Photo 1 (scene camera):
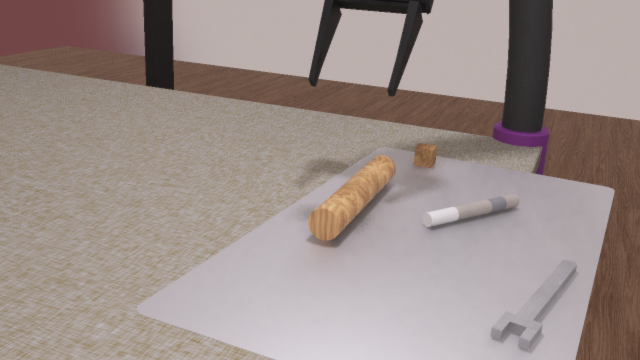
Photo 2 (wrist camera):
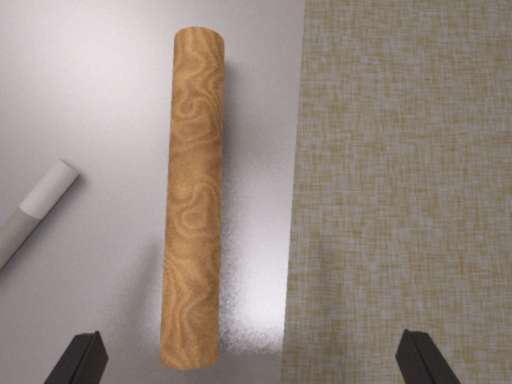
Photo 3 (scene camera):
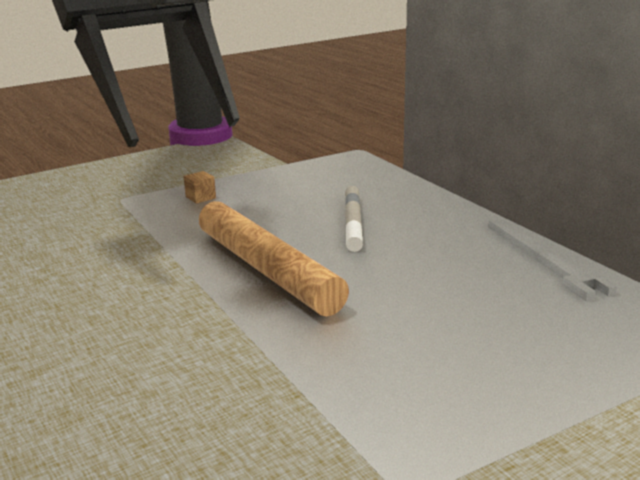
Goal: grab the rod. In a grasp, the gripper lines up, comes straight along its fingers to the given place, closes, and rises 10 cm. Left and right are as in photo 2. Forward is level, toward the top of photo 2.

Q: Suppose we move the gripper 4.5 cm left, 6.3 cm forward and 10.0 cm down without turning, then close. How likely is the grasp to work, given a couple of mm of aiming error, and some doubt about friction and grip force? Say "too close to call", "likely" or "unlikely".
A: likely

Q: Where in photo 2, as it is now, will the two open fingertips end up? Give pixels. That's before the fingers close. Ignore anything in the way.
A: [107, 196] and [256, 195]

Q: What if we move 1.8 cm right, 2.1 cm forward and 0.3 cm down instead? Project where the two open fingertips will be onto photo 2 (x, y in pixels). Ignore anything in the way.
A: [166, 276] and [445, 275]

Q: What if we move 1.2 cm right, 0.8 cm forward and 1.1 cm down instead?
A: [153, 310] and [418, 309]
